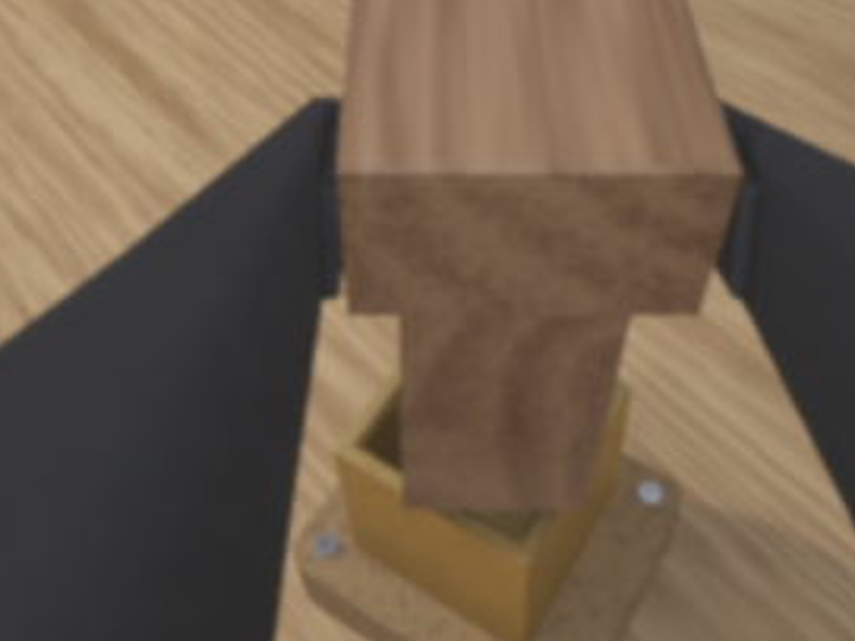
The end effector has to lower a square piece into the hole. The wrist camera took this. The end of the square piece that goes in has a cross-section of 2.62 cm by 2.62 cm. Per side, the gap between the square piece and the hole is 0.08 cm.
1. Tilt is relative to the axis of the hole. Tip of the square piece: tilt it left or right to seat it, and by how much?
Right by 4°
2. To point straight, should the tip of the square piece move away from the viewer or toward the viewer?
away
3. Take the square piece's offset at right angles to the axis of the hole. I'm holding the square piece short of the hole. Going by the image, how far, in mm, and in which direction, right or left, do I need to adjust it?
1 mm, left
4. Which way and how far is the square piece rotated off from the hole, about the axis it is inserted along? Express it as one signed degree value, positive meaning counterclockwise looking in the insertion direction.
+34°
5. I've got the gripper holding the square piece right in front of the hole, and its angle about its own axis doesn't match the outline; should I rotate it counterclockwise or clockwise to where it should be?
Rotate it 34° clockwise.
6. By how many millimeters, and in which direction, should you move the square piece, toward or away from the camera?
3 mm away from the camera
